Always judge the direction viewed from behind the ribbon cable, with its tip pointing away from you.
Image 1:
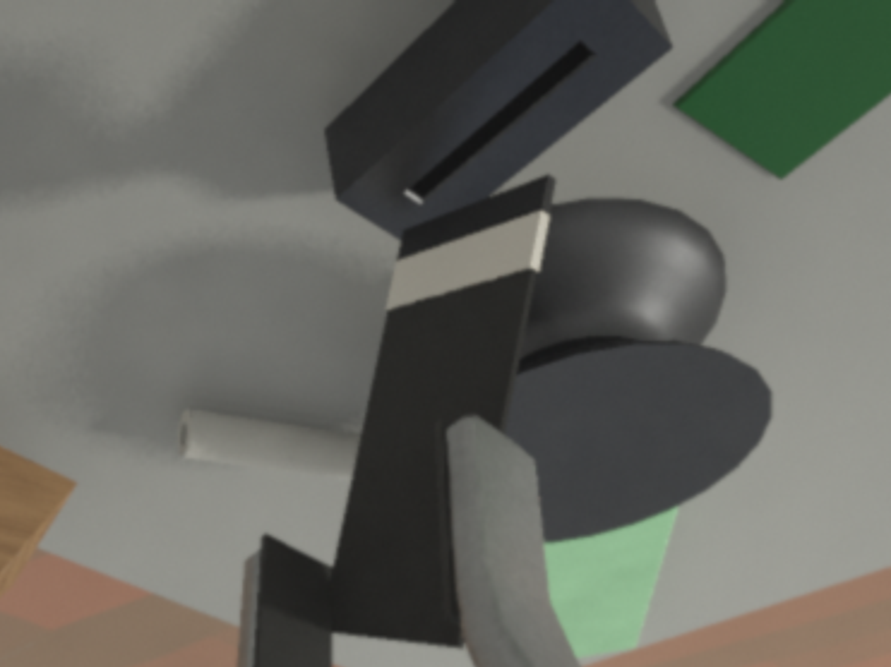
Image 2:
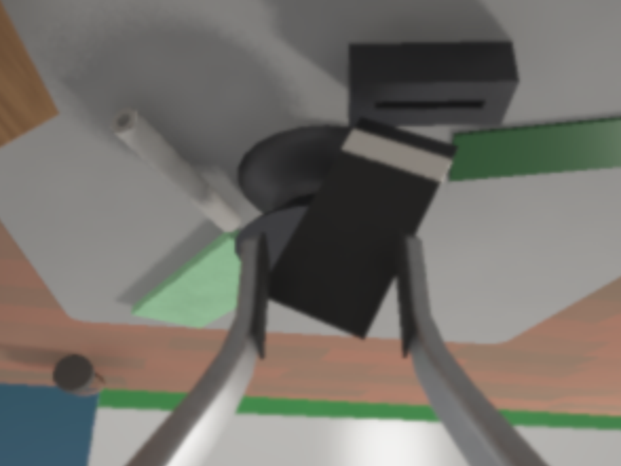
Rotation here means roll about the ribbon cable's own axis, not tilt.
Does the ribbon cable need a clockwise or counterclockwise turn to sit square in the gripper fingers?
clockwise
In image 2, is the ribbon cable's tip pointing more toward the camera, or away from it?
away
